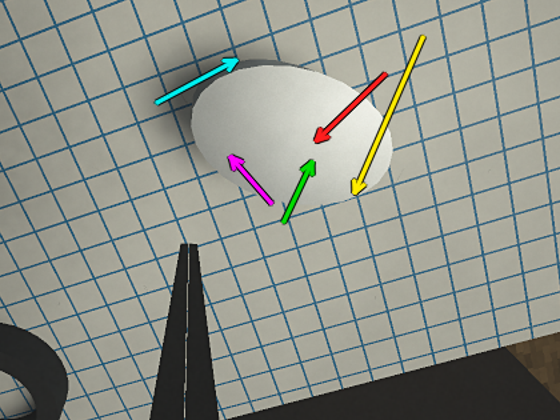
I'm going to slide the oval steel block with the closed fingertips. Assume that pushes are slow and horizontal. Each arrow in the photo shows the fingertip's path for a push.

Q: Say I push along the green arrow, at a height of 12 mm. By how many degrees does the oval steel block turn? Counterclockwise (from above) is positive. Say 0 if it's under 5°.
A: 17
